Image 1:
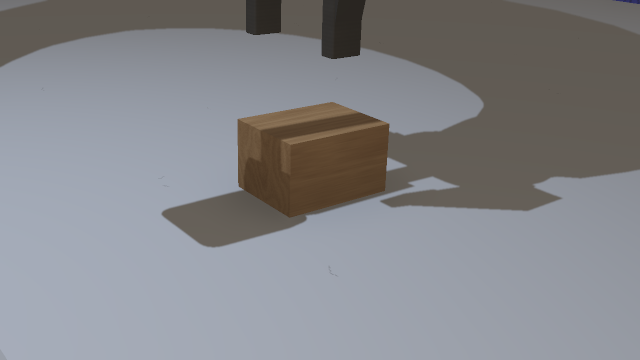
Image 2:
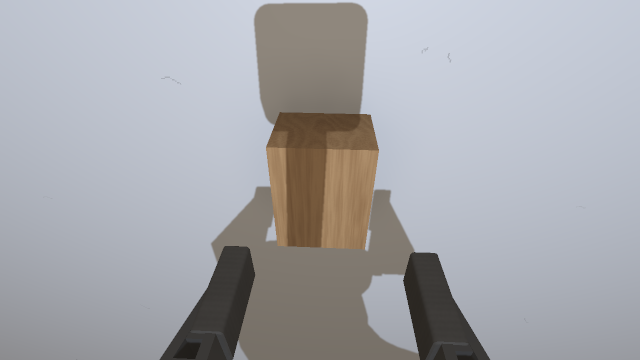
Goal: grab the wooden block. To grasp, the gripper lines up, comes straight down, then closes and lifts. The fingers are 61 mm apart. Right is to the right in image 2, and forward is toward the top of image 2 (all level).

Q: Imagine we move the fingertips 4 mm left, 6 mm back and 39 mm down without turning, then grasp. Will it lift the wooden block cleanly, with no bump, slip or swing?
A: No

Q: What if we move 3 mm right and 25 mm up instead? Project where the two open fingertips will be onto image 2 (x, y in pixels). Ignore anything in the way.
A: (243, 322) and (429, 330)

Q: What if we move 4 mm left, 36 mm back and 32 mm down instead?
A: (267, 256) and (376, 260)

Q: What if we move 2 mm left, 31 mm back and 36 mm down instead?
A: (271, 245) and (380, 249)
